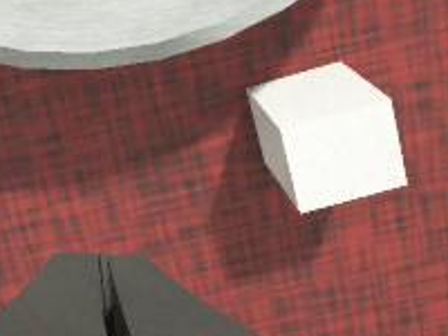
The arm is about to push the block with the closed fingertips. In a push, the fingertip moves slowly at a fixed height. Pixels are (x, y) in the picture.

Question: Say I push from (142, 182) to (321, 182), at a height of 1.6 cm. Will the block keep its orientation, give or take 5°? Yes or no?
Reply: No
